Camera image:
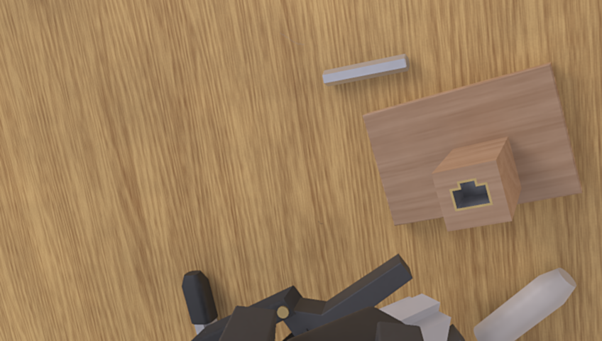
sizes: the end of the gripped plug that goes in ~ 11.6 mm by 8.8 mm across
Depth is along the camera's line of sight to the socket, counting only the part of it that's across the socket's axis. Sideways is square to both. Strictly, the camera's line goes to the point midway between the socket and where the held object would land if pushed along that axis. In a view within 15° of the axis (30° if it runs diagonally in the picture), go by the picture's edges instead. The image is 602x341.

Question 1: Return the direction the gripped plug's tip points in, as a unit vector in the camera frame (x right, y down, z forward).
[0.73, -0.11, 0.67]
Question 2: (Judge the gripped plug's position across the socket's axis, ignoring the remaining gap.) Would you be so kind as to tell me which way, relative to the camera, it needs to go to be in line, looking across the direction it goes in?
Toward the camera
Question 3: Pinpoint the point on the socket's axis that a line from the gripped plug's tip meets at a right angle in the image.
(415, 296)
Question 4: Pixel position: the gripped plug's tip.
(427, 319)
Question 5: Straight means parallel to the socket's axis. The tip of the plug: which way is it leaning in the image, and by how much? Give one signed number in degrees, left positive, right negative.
-23°
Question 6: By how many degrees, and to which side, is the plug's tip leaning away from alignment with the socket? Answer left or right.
23 degrees, right
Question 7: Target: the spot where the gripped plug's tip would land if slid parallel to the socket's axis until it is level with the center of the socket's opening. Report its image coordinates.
(478, 211)
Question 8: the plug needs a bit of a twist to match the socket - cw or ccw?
ccw
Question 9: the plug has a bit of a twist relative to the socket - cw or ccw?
cw
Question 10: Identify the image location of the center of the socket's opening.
(470, 196)
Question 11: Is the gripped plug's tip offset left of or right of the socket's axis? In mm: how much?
4.6 mm right
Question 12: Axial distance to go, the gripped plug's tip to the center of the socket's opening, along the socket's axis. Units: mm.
82.1 mm
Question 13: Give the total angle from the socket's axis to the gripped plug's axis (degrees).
23
